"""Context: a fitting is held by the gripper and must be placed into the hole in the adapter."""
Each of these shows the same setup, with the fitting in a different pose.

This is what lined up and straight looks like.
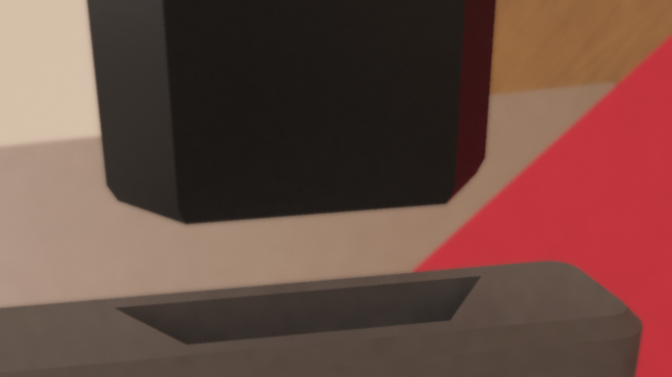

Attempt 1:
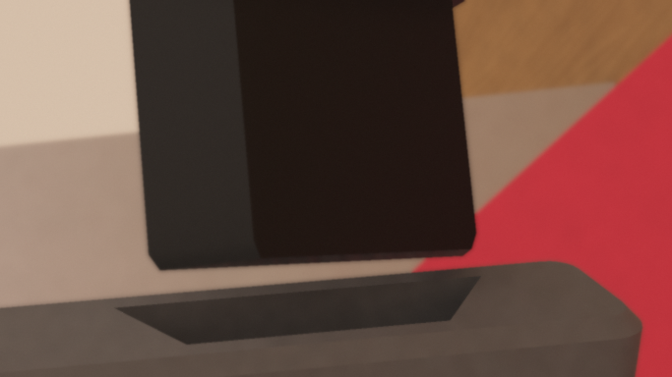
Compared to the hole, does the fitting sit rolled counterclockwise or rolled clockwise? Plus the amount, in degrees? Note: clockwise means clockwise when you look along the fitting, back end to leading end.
counterclockwise, 21 degrees

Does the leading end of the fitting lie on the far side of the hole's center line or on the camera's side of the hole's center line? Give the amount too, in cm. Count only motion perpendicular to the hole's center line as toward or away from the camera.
far side, 0.10 cm
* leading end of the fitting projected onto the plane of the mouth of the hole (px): [347, 306]
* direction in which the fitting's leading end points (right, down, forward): [0.08, 0.99, -0.08]
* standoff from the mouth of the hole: 0.52 cm

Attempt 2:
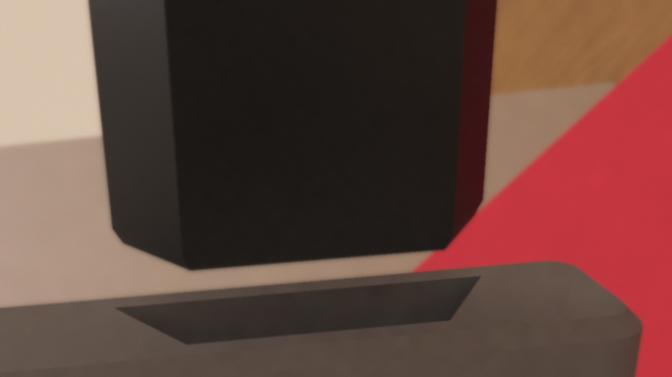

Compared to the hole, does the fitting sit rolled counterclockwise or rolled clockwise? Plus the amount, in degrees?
0 degrees

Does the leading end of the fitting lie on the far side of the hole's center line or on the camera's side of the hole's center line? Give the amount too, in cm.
0.00 cm
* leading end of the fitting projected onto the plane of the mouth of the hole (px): [311, 310]
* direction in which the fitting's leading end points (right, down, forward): [0.04, 0.93, 0.37]
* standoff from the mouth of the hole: 0.70 cm

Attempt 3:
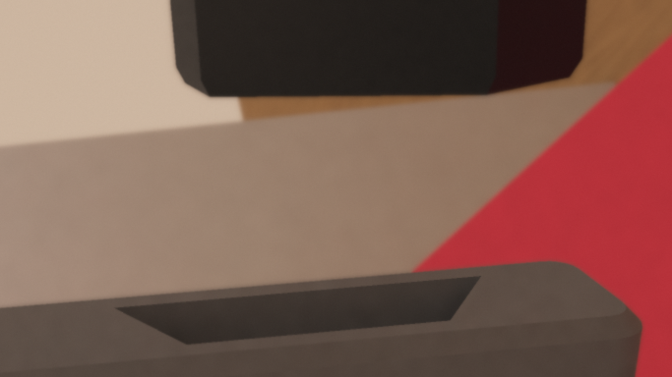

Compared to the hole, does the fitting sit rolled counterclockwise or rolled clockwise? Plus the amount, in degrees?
clockwise, 26 degrees

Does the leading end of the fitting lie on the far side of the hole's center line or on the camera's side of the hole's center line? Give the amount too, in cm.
camera's side, 0.06 cm
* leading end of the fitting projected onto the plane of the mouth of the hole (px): [350, 313]
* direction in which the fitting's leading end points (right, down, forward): [0.06, 0.94, 0.34]
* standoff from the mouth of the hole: 2.18 cm

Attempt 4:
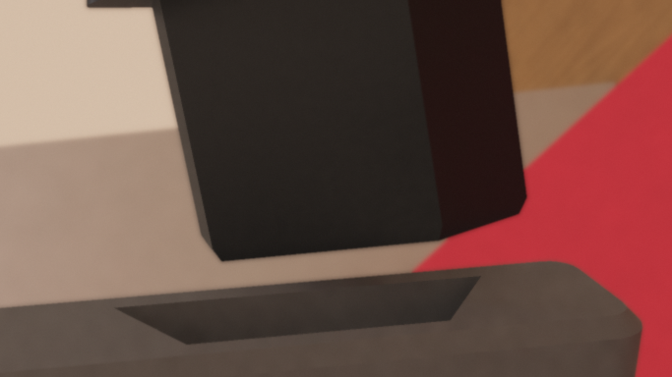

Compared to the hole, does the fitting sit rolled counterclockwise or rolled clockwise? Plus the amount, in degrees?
clockwise, 32 degrees

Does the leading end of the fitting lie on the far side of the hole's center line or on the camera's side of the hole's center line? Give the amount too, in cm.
far side, 0.77 cm
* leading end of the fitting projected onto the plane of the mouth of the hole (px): [337, 280]
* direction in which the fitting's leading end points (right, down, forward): [0.20, 0.96, 0.20]
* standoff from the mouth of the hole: 0.43 cm

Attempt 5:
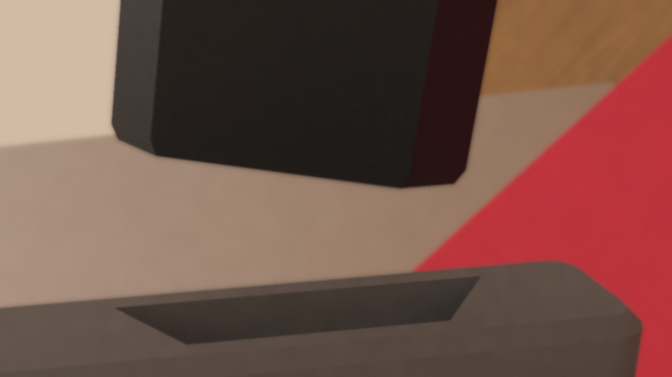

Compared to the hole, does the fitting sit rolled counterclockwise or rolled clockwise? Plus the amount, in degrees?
clockwise, 14 degrees

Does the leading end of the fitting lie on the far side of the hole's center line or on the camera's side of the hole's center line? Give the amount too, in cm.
far side, 0.64 cm
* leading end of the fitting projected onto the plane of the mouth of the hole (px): [282, 285]
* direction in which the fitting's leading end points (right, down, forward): [-0.12, 0.96, 0.25]
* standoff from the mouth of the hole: 1.30 cm

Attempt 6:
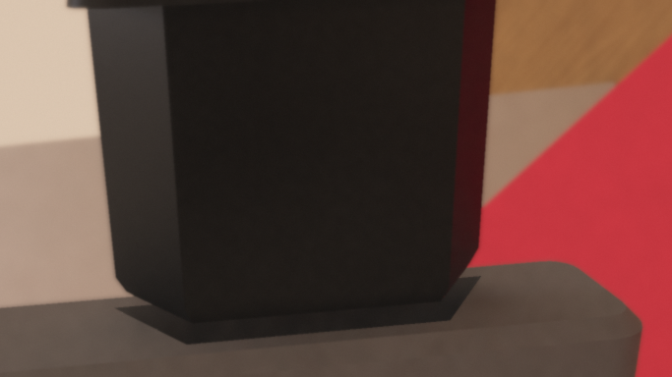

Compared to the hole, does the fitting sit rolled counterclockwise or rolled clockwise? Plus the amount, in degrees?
0 degrees

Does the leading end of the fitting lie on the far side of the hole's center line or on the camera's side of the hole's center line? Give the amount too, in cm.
camera's side, 0.02 cm
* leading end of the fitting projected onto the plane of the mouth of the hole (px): [309, 311]
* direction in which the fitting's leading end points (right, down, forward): [0.04, 0.93, 0.37]
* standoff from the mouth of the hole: 0.19 cm

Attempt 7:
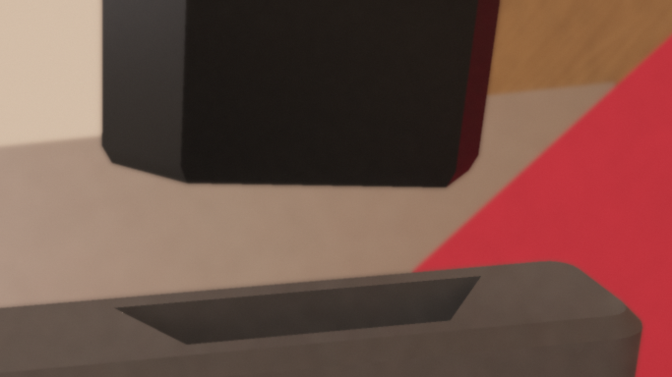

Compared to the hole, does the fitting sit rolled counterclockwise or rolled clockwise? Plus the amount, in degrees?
counterclockwise, 3 degrees

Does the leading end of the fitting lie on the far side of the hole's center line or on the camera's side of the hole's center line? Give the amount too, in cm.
0.00 cm
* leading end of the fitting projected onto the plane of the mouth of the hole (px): [310, 310]
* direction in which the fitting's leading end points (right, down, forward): [-0.05, 0.95, 0.30]
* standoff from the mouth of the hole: 1.38 cm
